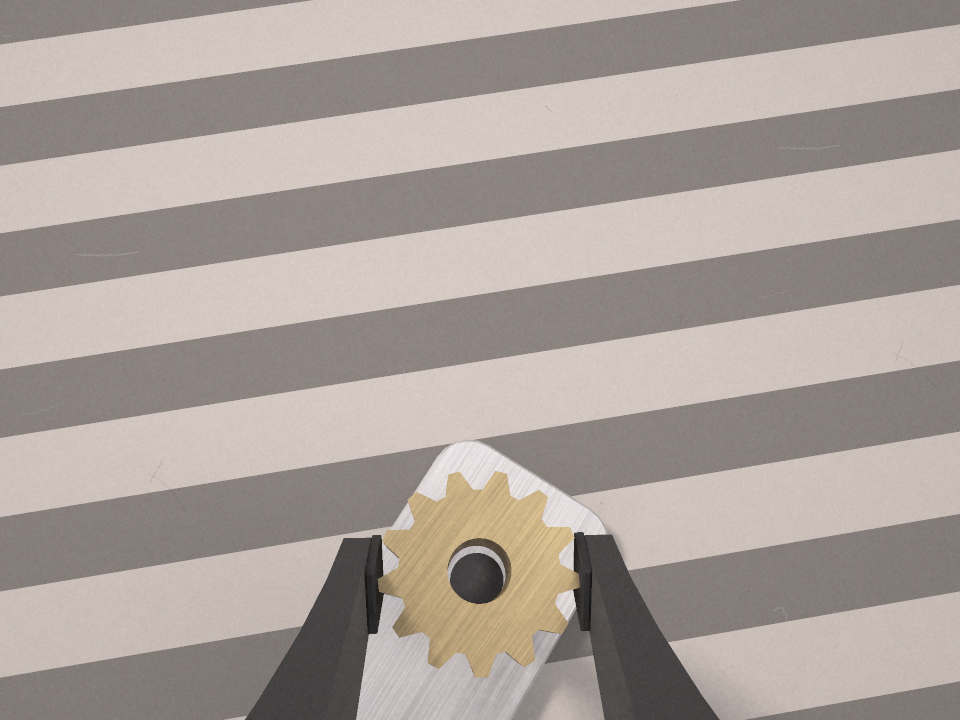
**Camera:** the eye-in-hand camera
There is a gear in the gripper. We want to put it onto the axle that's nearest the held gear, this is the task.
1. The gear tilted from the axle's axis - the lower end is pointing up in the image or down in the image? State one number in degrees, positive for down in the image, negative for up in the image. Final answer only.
0
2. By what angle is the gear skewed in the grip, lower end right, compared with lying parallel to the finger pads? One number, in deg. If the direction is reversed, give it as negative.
-2
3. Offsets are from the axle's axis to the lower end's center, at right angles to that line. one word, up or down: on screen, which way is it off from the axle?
up
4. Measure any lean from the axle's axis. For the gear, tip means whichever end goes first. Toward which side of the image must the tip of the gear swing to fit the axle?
Right
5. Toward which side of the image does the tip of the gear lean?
Left
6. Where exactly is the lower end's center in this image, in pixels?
(476, 575)
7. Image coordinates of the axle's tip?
(476, 580)
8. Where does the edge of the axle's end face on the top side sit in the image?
(476, 552)
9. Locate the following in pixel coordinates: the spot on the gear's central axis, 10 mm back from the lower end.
(478, 572)
